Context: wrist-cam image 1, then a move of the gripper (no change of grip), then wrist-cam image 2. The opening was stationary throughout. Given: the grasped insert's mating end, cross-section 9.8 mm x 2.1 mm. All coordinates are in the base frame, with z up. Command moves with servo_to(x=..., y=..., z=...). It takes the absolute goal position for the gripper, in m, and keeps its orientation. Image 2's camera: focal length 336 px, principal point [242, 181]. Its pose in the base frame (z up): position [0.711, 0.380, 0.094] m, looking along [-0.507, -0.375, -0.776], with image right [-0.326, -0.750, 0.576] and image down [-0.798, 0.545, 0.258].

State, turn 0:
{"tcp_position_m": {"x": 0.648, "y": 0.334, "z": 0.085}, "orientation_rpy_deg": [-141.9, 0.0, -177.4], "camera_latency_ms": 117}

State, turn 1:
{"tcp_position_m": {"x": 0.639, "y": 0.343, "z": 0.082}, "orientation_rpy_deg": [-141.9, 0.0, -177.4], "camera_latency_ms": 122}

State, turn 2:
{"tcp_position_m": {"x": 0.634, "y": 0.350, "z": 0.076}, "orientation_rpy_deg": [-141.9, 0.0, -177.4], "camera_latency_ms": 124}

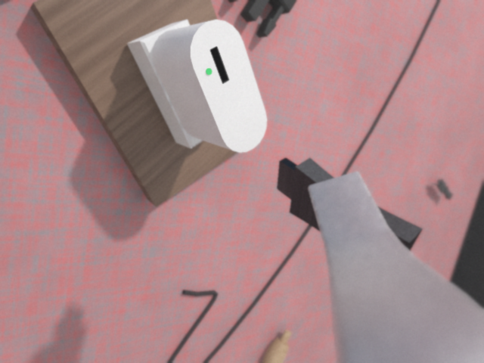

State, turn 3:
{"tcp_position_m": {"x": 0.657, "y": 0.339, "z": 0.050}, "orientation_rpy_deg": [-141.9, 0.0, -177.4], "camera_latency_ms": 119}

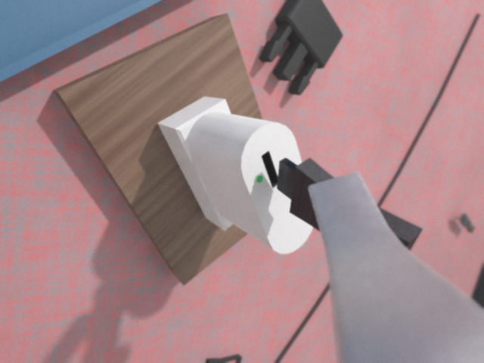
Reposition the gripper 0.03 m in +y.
servo_to(x=0.657, y=0.369, z=0.050)
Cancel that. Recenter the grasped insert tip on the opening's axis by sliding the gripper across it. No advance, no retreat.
servo_to(x=0.657, y=0.339, z=0.050)
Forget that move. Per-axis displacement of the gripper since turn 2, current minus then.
{"x": 0.023, "y": -0.011, "z": -0.026}
